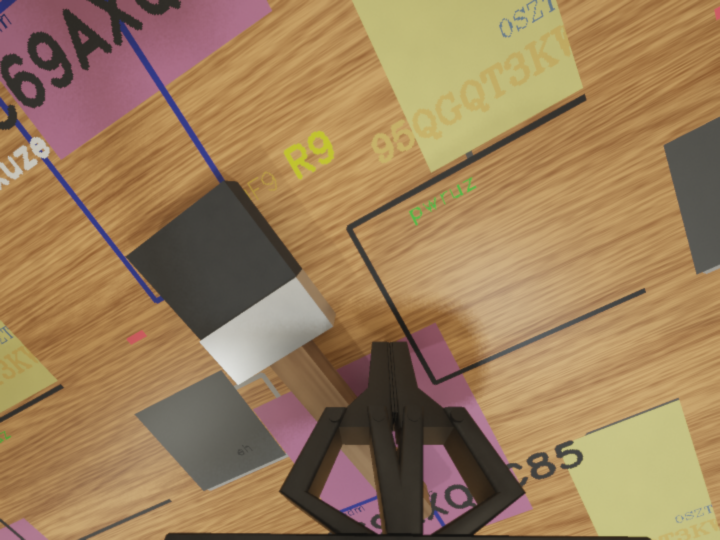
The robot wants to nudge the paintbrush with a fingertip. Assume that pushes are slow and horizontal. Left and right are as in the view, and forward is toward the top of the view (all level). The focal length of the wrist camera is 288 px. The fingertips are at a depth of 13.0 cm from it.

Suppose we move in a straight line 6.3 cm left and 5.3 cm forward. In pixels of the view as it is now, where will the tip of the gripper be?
[237, 235]

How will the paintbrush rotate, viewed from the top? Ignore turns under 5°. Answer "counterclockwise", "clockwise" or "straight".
counterclockwise

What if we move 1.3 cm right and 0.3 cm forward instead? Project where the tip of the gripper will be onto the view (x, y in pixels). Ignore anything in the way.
[417, 347]

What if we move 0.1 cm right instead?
[390, 353]
